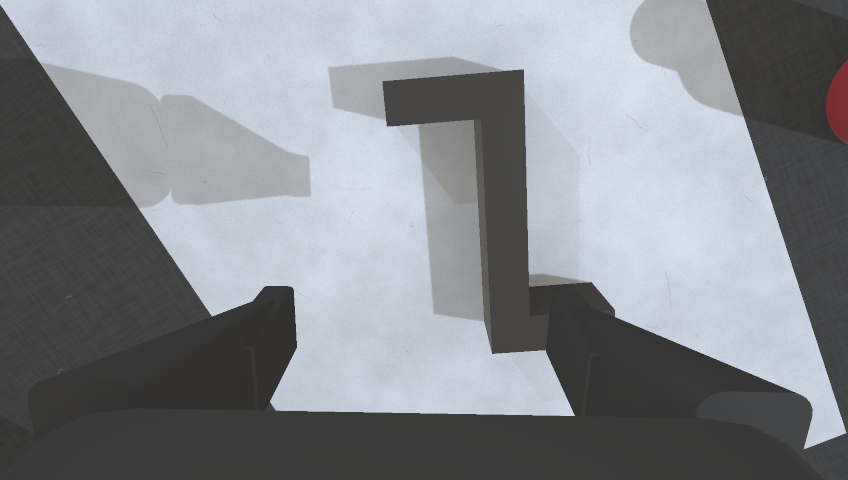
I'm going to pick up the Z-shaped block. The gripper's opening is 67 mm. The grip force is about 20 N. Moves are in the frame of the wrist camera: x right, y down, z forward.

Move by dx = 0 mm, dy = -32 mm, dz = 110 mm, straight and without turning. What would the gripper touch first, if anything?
The Z-shaped block
